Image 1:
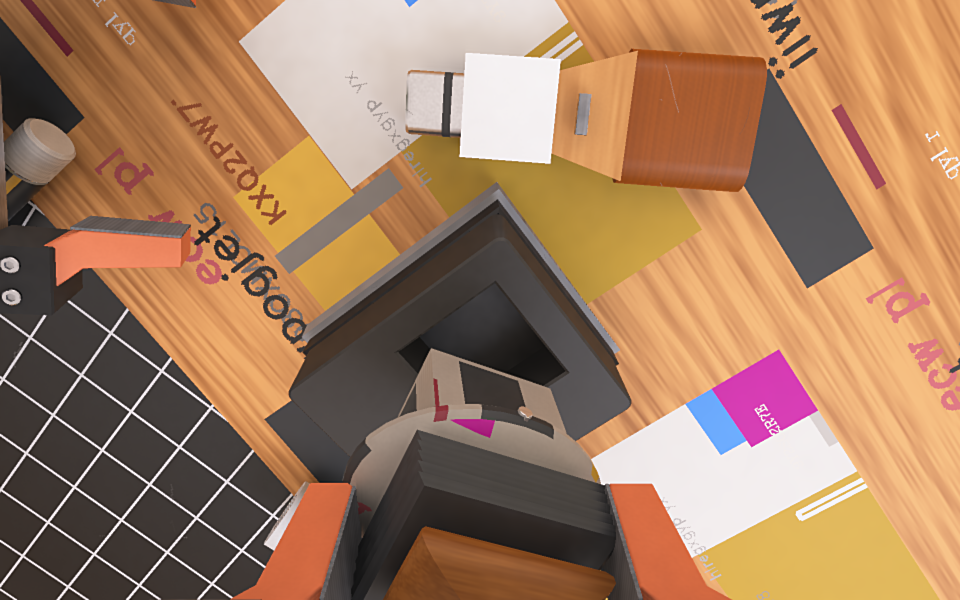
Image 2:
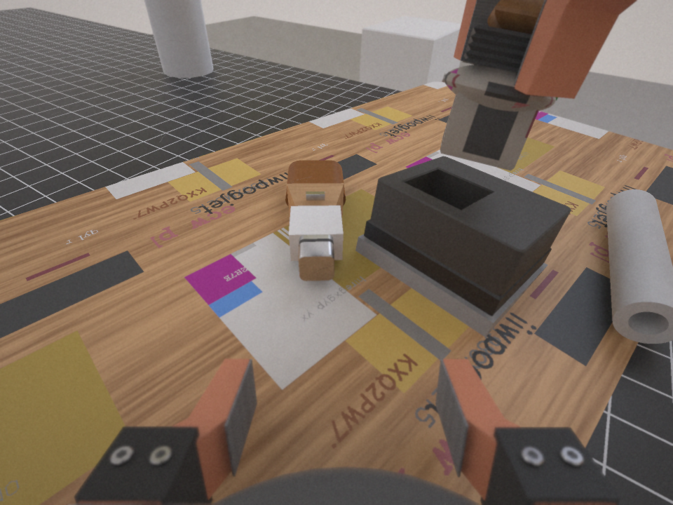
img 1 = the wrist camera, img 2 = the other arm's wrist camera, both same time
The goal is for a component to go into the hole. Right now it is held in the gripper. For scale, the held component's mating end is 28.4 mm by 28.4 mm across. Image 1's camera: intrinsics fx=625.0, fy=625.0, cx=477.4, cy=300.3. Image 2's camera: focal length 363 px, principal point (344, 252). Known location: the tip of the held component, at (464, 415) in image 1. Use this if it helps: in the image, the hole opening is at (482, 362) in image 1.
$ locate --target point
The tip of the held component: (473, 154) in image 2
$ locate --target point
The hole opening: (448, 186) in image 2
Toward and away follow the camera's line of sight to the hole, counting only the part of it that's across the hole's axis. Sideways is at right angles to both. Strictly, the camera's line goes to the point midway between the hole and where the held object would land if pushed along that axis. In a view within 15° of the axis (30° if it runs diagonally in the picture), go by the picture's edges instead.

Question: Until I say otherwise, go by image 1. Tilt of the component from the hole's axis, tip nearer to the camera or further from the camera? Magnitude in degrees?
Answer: Nearer, 4 degrees

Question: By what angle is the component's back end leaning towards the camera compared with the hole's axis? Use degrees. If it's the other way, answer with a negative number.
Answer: -4

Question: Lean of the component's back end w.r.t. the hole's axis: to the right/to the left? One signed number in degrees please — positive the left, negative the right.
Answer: -5

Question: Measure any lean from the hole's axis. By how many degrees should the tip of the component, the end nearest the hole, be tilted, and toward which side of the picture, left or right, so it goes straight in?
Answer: 5° to the right

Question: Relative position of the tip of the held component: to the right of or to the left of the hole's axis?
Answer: Left

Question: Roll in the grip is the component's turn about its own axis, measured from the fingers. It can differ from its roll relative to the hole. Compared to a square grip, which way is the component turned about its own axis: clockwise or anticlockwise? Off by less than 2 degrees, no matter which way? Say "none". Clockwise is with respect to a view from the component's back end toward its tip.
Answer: Clockwise

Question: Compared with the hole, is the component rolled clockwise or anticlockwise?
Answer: Anticlockwise

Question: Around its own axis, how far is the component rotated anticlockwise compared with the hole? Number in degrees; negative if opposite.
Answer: 28

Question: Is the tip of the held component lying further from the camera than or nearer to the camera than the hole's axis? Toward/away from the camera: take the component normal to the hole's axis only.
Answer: Further

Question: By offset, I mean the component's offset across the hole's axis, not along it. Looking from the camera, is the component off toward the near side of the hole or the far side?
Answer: Far side
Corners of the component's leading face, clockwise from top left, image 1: (432, 348), (544, 386), (492, 475), (385, 444)
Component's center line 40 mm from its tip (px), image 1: (485, 561)
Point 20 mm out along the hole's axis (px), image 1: (484, 406)
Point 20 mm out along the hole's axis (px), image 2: (462, 143)
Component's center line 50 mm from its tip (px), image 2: (524, 13)
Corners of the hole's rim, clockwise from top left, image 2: (403, 181), (438, 167), (493, 191), (460, 209)
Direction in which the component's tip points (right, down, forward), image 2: [-0.18, 0.85, 0.49]
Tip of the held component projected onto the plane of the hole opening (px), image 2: (461, 191)
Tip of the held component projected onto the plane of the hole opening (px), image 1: (464, 378)
